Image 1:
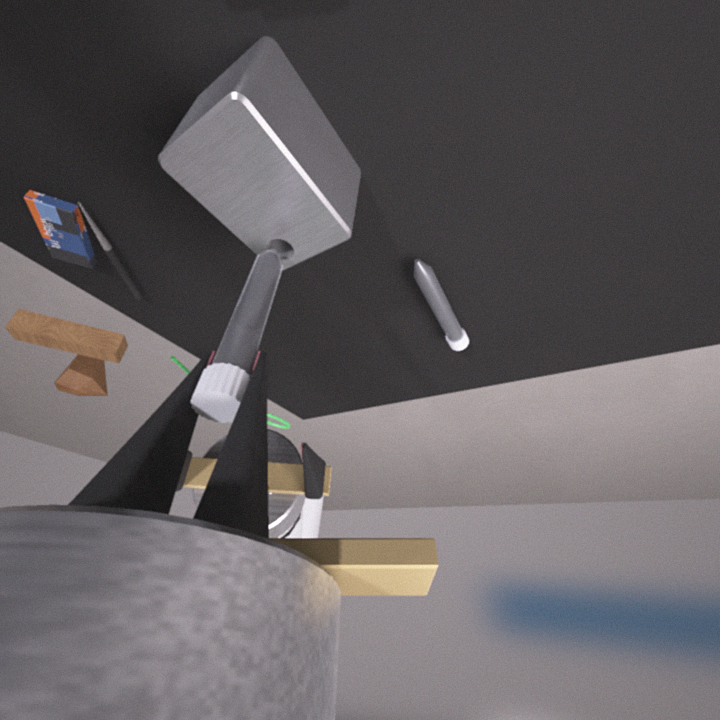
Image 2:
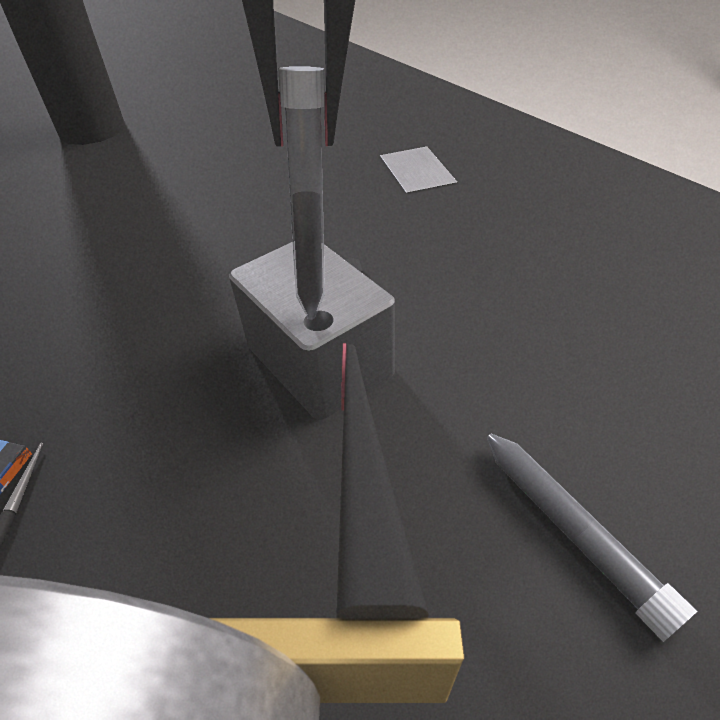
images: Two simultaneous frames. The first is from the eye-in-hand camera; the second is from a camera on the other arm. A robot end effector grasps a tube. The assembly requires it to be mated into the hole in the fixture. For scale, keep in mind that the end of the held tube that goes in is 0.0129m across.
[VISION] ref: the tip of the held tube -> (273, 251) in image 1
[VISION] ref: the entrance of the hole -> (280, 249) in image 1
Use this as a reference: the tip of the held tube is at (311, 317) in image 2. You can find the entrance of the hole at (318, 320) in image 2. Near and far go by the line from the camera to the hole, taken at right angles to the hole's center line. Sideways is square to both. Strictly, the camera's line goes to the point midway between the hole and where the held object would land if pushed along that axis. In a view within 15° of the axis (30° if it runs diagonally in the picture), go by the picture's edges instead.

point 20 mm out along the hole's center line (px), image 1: (272, 278)
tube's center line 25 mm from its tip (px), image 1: (263, 279)
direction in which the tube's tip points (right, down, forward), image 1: [0.00, -0.70, 0.71]
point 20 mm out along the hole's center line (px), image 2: (313, 285)
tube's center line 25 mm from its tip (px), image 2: (309, 265)
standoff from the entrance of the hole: 2.0 mm
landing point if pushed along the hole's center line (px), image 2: (311, 321)
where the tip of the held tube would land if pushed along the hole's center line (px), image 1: (274, 248)
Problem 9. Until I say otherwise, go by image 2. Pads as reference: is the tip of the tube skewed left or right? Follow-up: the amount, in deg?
0 degrees
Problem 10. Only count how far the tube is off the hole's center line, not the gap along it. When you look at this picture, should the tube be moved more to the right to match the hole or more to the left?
right
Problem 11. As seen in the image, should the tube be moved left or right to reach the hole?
Right
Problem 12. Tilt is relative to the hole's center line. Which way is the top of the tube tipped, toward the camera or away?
away
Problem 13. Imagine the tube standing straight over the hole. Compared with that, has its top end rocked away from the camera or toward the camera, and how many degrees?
Away from the camera, 13 degrees.
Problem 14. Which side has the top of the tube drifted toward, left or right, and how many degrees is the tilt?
Right, 5°
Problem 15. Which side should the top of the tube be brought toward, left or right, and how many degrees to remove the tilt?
Left, 5°
